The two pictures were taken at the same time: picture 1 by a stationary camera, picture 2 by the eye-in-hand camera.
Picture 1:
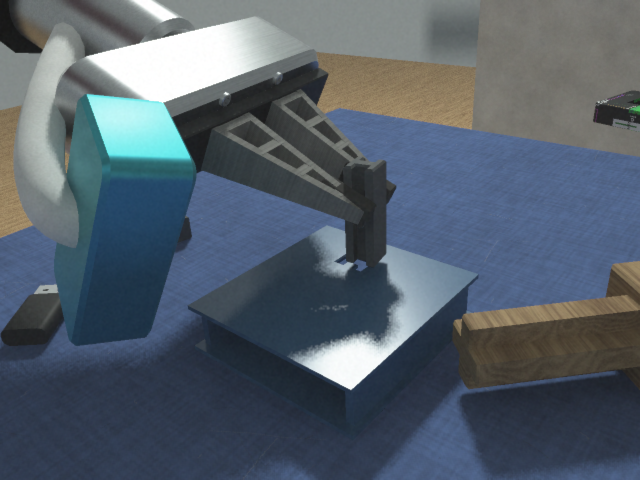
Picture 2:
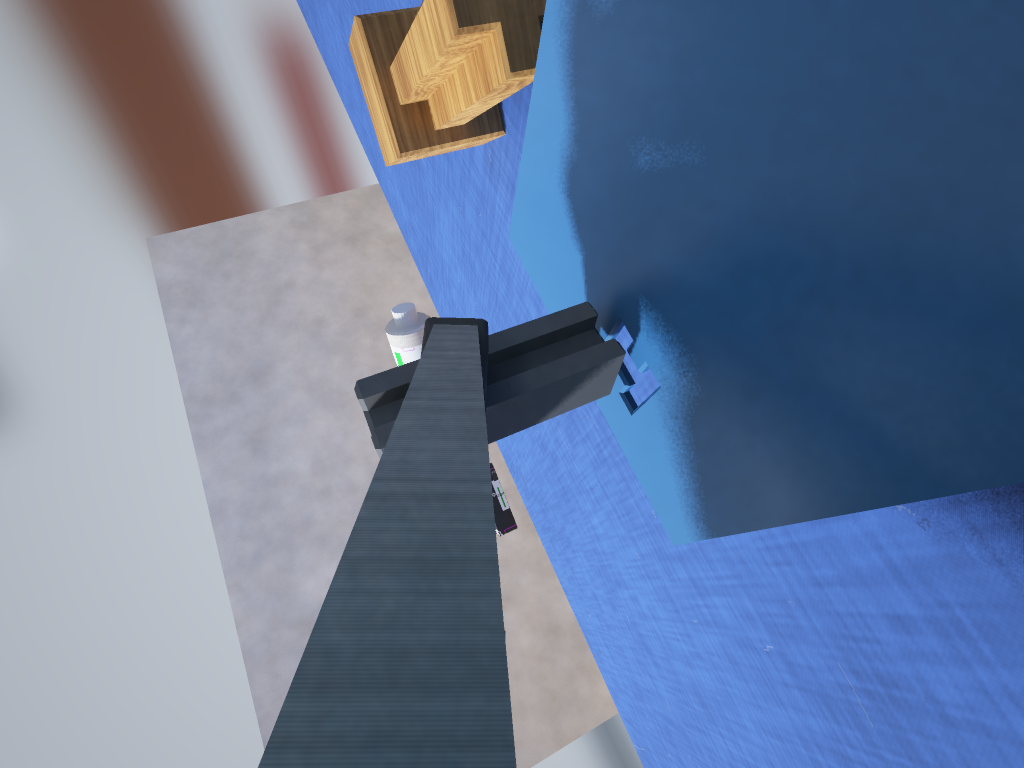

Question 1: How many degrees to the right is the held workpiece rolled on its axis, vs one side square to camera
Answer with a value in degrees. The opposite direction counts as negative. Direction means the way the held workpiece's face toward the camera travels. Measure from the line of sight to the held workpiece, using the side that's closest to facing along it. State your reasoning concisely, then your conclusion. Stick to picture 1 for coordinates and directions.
Across its tip, its midline runs from (354, 256) to (378, 261)
Square to the camera, that would run from (353, 259) to (379, 258)
So it's rolled about 25° to the left
=> -25
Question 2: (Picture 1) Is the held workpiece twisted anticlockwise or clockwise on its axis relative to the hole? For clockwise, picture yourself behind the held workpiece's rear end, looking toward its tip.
Anticlockwise
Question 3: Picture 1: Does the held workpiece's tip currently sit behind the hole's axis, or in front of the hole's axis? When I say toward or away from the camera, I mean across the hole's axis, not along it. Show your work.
Picture 1: tip at (366, 259), hole at (357, 259)
Picture 2: tip at (602, 347), hole at (625, 368)
Let g be the gap along the axis, d the offset away from picture 1's camera, and s the offset to the right in picture 1
s ≈ 3.6 mm
In picture 1 it looks 0.2 mm out along the axis: 0.87 g + 0.49 d = 0.2
In picture 2 it looks -4.7 mm across the axis (down is positive): 0.79 d - 0.61 s = -4.7
Solving: g = 2.0 mm, d = -3.2 mm
=> In front
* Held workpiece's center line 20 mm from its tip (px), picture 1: (365, 211)
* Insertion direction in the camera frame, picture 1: [0.05, 0.89, 0.45]
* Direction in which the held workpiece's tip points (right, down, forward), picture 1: [0.05, 0.89, 0.45]
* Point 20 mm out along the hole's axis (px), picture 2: (515, 412)
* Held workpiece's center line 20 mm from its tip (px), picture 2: (492, 389)
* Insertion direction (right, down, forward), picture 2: [0.90, -0.34, 0.27]
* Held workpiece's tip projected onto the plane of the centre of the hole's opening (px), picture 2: (612, 343)
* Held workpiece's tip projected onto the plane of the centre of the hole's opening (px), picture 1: (366, 263)
